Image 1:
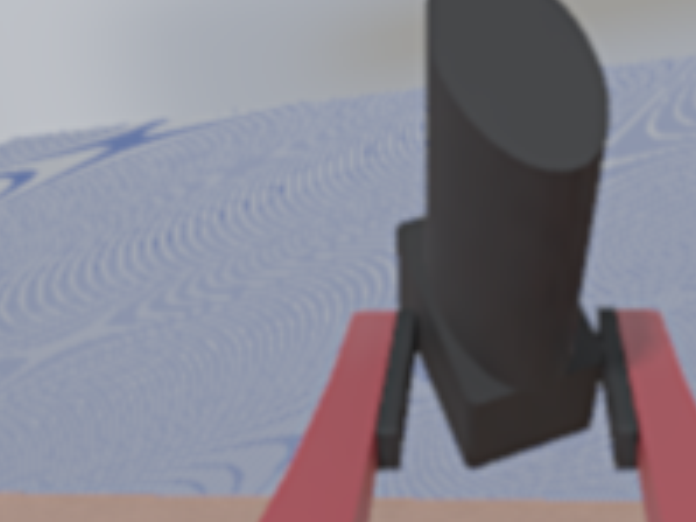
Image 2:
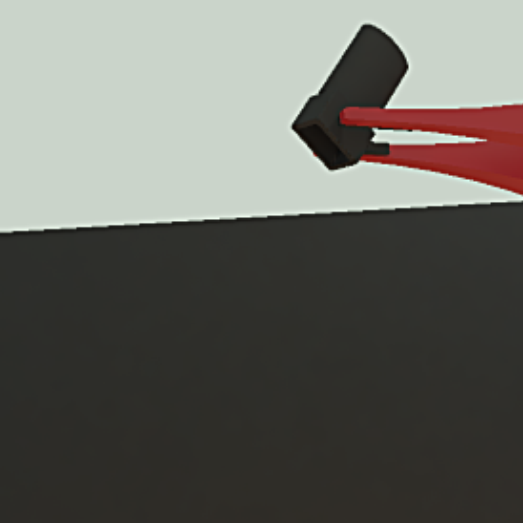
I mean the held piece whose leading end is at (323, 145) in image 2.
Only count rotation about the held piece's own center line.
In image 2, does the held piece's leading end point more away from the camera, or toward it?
toward
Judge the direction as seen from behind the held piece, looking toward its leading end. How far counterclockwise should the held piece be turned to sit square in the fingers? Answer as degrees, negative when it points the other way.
-22
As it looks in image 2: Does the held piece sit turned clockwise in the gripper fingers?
yes
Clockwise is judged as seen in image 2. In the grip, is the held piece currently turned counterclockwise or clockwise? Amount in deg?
22 deg clockwise
